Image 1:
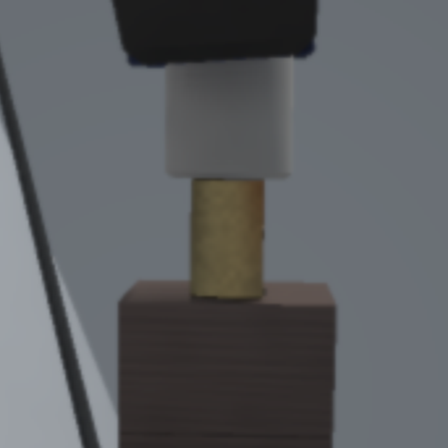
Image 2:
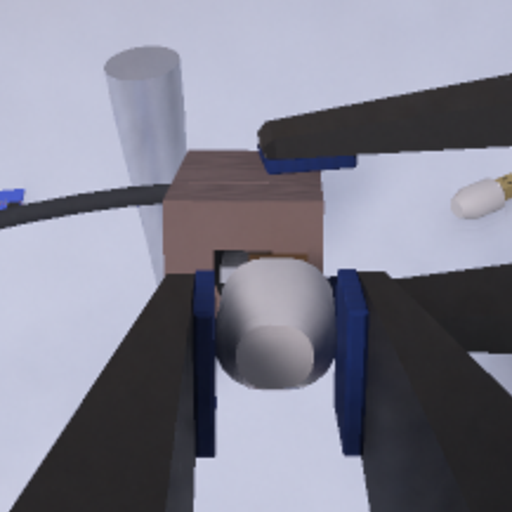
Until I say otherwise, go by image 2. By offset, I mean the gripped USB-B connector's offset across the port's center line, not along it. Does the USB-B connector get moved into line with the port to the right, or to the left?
left
